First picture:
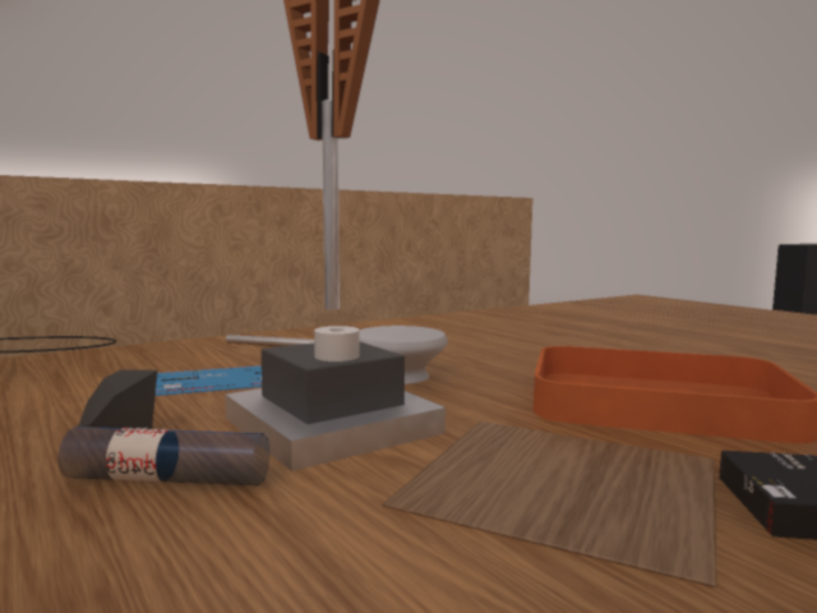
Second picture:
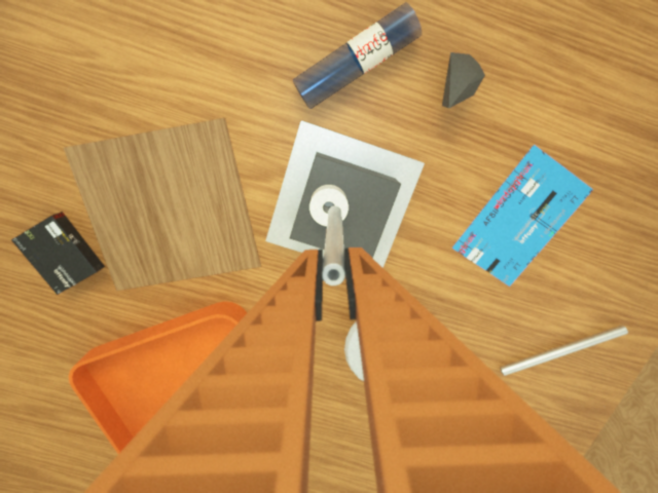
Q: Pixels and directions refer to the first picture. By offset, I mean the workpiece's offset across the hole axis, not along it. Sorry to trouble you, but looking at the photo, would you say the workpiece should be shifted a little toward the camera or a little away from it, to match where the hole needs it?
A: toward
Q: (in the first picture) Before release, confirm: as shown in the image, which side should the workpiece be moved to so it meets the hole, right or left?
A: Right
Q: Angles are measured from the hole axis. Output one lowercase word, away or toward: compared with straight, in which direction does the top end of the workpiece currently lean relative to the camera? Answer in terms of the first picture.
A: toward
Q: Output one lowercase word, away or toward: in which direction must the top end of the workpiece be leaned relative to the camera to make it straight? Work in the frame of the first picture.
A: away
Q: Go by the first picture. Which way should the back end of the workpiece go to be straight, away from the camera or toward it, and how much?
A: Away from the camera, 2 degrees.
